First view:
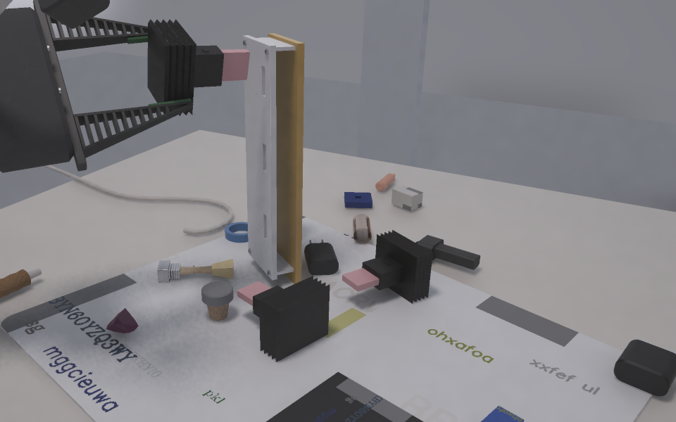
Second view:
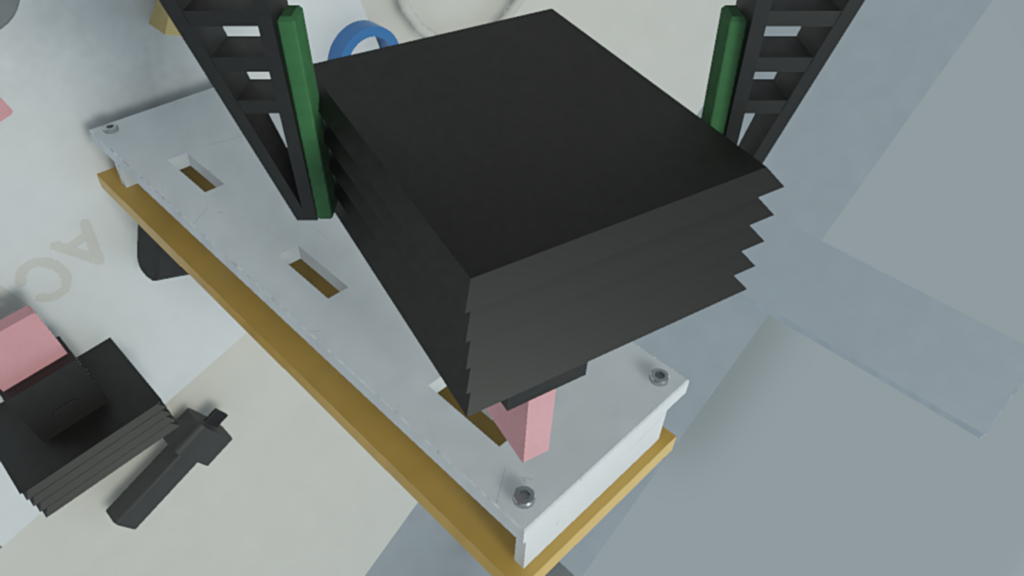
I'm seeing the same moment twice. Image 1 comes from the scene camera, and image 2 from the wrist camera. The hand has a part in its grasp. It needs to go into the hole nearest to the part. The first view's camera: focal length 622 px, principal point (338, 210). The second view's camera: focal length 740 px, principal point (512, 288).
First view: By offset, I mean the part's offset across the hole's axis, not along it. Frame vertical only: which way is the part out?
Toward the top
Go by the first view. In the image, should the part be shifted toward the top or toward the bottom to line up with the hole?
Toward the bottom
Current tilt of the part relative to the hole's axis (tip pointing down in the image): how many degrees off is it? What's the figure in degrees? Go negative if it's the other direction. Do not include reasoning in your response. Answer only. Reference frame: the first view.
1
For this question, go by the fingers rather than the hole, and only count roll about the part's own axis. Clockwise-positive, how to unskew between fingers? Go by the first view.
+30°
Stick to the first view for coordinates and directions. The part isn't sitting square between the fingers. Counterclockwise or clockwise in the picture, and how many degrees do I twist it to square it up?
Clockwise, 30°
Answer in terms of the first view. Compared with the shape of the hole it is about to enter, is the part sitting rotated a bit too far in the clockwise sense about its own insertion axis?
Yes
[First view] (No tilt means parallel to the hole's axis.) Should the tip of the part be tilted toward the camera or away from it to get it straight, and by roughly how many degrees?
Toward the camera, 2°
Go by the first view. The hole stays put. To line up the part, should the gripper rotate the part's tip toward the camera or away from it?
Rotate the tip 2° toward the camera.
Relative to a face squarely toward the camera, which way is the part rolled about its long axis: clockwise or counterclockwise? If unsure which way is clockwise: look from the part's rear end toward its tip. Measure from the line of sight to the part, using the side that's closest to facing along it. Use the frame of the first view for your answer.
clockwise
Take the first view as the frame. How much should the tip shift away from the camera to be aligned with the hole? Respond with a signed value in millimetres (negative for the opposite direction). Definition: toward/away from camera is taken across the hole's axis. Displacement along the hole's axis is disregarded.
8.2
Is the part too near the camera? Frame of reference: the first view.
Yes
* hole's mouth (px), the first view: (263, 81)
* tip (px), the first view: (247, 64)
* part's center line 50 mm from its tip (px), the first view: (186, 67)
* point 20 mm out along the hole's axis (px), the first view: (240, 83)
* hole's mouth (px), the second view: (473, 407)
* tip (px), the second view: (505, 416)
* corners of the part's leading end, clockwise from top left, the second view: (468, 383), (491, 373), (545, 451), (522, 463)
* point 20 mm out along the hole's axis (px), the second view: (473, 350)
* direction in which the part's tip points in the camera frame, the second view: [-0.03, 0.71, 0.71]
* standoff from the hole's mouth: 15.9 mm
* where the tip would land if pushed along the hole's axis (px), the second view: (503, 459)
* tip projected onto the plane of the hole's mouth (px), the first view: (265, 63)
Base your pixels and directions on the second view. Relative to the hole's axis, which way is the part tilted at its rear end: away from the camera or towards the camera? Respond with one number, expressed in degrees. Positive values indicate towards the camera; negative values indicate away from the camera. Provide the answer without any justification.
2
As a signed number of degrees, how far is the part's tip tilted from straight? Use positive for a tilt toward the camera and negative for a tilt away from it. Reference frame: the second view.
-2°
